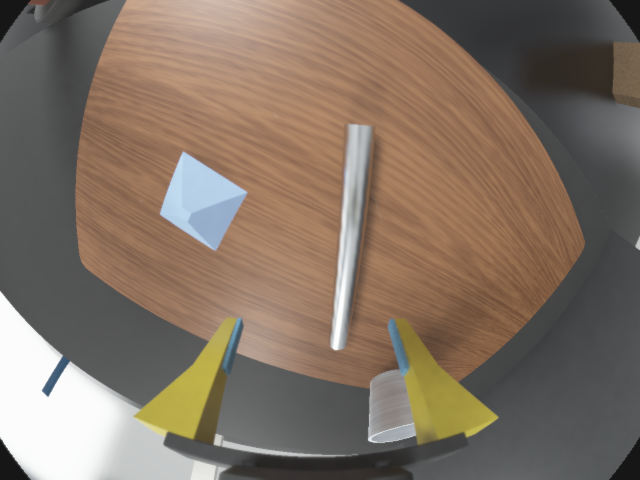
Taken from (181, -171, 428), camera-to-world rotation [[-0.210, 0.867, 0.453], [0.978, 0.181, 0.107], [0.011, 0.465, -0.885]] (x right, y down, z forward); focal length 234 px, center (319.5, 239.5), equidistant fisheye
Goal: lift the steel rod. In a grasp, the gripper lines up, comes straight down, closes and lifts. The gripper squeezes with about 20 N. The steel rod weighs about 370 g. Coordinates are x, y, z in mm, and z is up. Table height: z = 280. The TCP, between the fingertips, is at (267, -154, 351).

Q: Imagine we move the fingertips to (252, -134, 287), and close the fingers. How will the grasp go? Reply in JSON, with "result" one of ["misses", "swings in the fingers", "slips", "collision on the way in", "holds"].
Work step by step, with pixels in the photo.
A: Open fingertips: (295, 243) and (398, 243)
Their height above the table: 7 mm
Way in: clear.
The fingers overlap it by 11 mm from their tips.
Width at the pads: 17 mm
Once gripped, the pads press on it head-on.
Weight: about 370 g
Center of mass: (348, 262), 14 mm horizontally from the middle of where it's gripped
The pads can hold that.
Answer: {"result": "holds"}

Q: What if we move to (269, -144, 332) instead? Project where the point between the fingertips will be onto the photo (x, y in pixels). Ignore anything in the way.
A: (332, 304)

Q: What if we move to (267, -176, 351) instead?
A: (270, 317)

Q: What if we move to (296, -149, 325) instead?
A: (314, 325)

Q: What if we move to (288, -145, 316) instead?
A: (322, 308)
